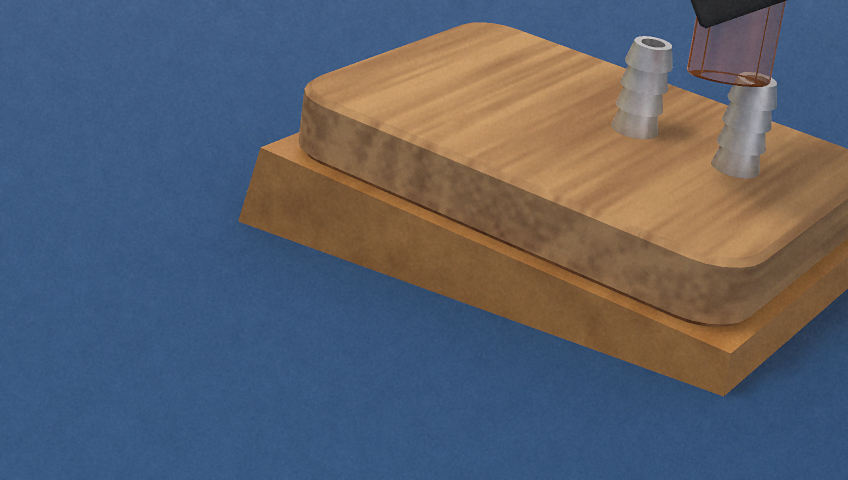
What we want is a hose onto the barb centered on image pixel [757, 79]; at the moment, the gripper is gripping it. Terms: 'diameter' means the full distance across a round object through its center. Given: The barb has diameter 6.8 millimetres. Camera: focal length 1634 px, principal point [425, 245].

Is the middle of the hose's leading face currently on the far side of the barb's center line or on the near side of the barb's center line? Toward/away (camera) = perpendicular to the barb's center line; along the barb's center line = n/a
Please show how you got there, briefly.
Leading end at [728, 78], barb at [757, 79]
Gap along the axis ≈ 2.0 mm
Pushed straight on, it lands at [724, 92]
Its miss has a component of 20.1 px to the near side
Scale that way ≈ 2.52 px/mm
Offset = 20.1 / 2.52 = 8.0 mm
Answer: near side

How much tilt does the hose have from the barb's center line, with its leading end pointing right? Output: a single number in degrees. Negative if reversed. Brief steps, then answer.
Leading end at [728, 78]
10 mm back along its center line: [742, 1]
If it were straight, that would be at [745, 4]
The difference has a component of 4.4 px left
At about 7.97 px/mm, that's 4.4 / 7.97 = 0.6 mm
Its back end leans asin(0.6 / 10) = 3° that way, so its leading end points right
Answer: +3

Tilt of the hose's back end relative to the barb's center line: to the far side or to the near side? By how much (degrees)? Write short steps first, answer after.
If it were straight, the hose would be seen about 71° from end-on
It's seen about 82° from end-on
Its back end leans 82 - 71 = 11° to the far side, so its leading end points to the near side
Answer: 11° to the far side
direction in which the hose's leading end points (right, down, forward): [-0.13, 0.95, 0.27]
